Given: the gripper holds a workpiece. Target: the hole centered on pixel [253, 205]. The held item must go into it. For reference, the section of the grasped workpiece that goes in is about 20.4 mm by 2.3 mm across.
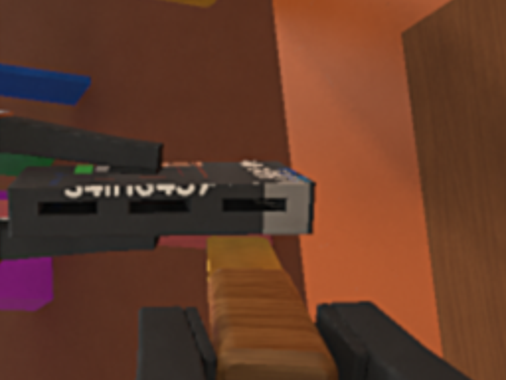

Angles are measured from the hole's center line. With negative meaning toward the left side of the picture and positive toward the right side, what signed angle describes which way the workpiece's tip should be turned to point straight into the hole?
-7°

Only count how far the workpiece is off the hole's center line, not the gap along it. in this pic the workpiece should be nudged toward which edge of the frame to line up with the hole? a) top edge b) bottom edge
a

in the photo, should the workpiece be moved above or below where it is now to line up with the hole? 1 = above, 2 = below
1

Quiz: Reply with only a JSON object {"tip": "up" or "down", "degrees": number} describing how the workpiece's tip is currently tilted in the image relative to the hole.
{"tip": "down", "degrees": 2}

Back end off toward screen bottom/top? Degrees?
Toward screen top, 2°

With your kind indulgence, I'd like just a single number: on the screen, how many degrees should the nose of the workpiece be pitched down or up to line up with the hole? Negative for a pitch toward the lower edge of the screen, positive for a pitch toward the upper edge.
+2°

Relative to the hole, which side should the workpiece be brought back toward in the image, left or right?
Right
